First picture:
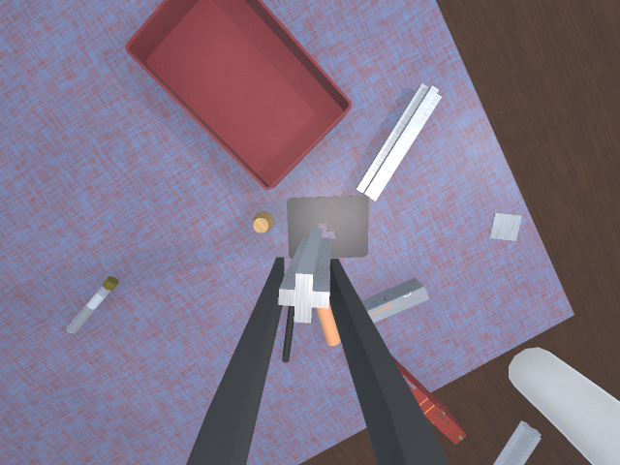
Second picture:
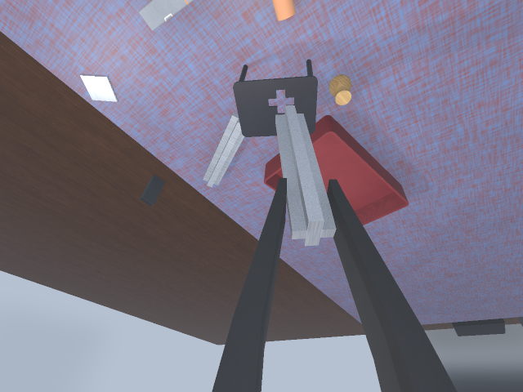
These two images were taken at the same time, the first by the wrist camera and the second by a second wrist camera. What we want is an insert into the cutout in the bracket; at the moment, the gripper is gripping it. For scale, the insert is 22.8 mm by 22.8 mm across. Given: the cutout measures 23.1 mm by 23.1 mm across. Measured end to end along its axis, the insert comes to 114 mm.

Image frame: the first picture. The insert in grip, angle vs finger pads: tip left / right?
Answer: Right
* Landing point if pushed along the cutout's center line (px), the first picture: (314, 235)
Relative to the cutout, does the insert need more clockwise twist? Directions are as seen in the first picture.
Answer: No.
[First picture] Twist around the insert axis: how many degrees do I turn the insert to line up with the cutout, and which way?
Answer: 3.9°, counterclockwise
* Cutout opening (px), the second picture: (281, 102)
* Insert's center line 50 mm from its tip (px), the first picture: (312, 258)
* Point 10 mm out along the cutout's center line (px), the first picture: (323, 238)
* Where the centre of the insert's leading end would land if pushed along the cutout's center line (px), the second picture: (289, 102)
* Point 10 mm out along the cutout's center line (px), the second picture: (280, 108)
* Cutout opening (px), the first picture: (322, 236)
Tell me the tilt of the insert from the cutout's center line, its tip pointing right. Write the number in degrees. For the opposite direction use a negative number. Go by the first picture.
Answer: 6.9
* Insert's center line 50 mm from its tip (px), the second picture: (297, 156)
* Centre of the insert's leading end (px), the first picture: (316, 241)
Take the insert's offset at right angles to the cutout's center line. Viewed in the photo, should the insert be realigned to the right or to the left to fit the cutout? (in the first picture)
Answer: Right
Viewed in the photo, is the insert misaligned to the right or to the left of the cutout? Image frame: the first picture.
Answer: Left
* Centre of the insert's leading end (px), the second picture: (289, 118)
